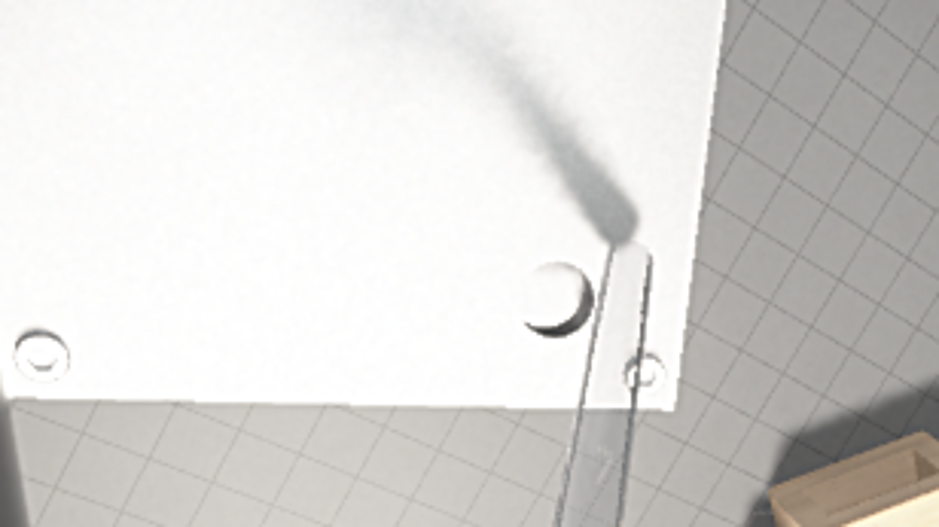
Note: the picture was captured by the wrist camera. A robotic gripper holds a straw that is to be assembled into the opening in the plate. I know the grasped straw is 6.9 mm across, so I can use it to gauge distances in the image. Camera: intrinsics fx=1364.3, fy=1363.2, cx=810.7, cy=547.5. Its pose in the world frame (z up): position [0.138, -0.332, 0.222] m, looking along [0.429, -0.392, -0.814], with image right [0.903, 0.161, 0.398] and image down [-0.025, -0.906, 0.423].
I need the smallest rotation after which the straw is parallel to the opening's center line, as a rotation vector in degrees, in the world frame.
[-12, 19, 0]
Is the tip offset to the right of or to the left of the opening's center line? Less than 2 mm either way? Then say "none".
right
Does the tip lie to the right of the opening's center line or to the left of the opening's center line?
right
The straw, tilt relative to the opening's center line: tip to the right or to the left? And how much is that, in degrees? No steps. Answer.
right, 21°
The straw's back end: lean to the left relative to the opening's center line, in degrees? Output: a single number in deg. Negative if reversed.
21
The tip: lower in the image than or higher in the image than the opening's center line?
higher
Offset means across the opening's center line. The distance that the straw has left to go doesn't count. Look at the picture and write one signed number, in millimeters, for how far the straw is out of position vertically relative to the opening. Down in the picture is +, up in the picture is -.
-6 mm
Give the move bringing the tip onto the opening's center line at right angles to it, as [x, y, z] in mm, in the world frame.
[-7.9, -7.5, 0.0]
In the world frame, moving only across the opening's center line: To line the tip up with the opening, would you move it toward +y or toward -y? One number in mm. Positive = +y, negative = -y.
-8
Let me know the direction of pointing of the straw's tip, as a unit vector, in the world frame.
[0.32, 0.21, -0.92]
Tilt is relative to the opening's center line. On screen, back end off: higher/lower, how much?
Lower, 9°
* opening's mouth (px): [556, 300]
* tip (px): [629, 263]
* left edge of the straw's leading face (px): [604, 262]
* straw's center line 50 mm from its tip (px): [598, 458]
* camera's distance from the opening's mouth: 19.9 cm
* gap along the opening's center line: 7 mm
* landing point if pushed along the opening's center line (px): [616, 251]
